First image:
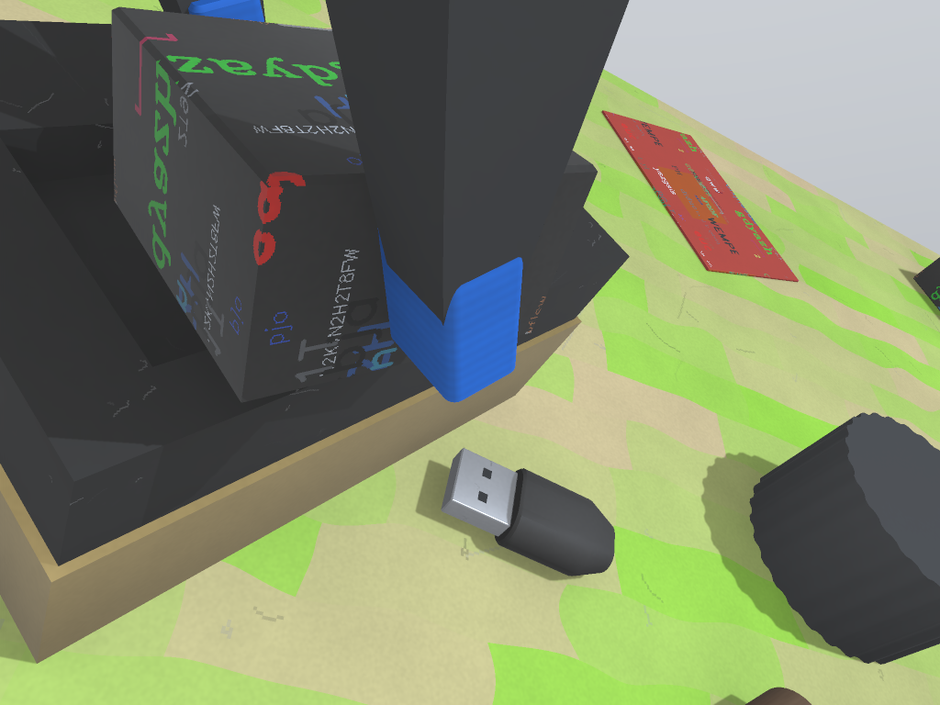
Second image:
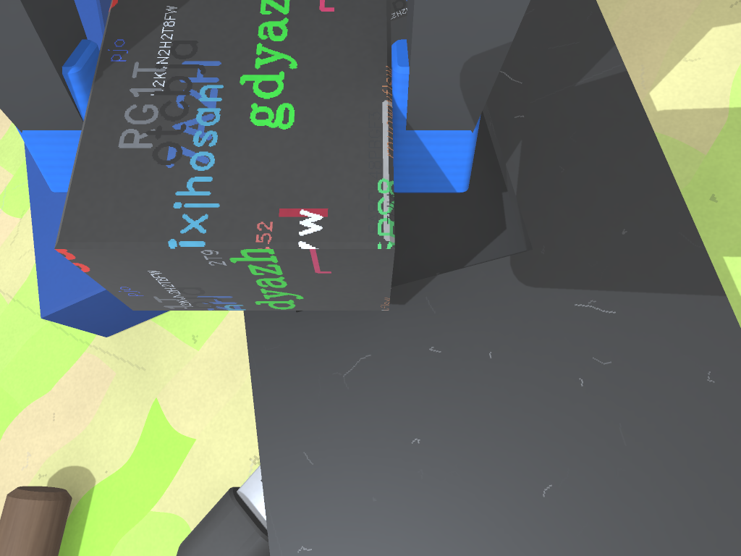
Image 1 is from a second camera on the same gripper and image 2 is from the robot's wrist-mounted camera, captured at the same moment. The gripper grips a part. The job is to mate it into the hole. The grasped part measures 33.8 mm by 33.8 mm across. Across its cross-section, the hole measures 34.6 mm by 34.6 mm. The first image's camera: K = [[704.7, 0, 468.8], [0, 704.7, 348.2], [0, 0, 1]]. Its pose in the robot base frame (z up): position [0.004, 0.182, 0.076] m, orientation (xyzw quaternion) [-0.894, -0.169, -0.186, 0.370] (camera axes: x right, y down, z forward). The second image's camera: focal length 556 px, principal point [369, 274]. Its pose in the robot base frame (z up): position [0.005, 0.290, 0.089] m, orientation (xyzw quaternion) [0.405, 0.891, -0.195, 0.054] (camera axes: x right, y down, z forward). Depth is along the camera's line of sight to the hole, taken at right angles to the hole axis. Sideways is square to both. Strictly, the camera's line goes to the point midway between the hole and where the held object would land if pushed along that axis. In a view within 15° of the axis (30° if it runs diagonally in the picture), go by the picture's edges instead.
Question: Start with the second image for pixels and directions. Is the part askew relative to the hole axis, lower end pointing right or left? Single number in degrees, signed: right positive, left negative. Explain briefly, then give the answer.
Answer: Lower end at [270, 200]
20 mm back along its center line: [239, 111]
If it were straight, that would be at [194, 123]
The difference has a component of 44.0 px right
At about 8.97 px/mm, that's 44.0 / 8.97 = 4.9 mm
Its upper end leans asin(4.9 / 20) = 14° that way, so its lower end points left
Final answer: -14
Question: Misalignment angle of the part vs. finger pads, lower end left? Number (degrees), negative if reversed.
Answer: 0
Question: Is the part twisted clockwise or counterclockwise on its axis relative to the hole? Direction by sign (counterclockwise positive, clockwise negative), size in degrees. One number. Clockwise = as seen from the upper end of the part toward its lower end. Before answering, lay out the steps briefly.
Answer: Across its lower end, its midline runs from [156, 200] to [383, 200]
Matched to the hole, that would run from [155, 218] to [381, 182]
So it's rolled about 10° clockwise
Final answer: -10
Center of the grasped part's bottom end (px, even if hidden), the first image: [325, 271]
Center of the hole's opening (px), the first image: [218, 215]
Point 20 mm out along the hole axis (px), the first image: [261, 75]
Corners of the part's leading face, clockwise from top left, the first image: [120, 206], [375, 192], [523, 334], [244, 401]
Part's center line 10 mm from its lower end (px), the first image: [340, 190]
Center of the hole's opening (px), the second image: [386, 177]
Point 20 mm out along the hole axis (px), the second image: [347, 99]
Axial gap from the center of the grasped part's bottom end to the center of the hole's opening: 6.8 mm
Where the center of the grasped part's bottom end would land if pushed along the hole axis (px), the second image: [288, 218]
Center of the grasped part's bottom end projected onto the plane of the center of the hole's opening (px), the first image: [306, 310]
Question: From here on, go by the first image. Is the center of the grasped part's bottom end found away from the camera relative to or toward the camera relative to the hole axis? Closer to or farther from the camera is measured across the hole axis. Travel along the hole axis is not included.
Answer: Toward
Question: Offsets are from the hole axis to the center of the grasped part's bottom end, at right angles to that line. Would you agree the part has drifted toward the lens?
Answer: Yes
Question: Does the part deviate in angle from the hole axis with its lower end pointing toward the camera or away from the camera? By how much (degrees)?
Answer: 10° toward
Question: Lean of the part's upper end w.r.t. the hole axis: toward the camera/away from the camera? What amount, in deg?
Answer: 10° away
